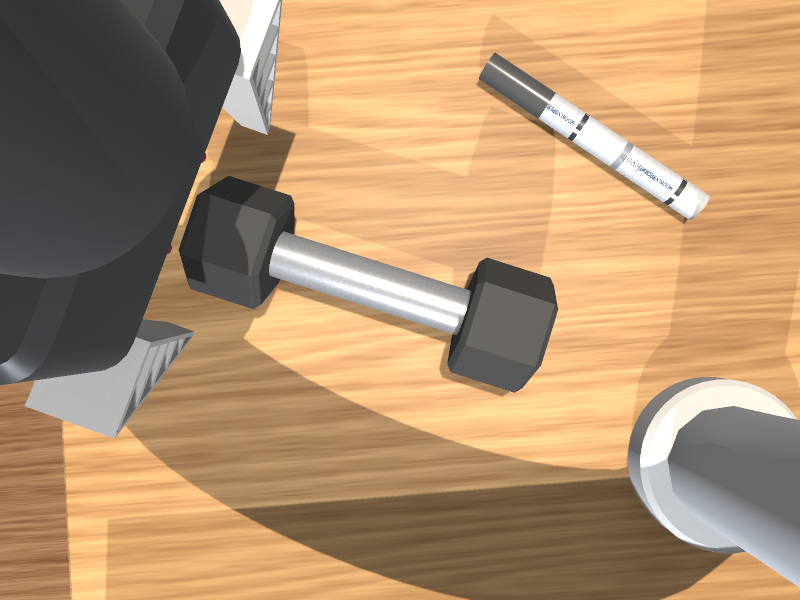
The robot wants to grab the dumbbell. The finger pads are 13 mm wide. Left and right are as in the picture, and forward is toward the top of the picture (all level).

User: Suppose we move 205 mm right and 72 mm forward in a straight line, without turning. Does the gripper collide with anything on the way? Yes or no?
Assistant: No
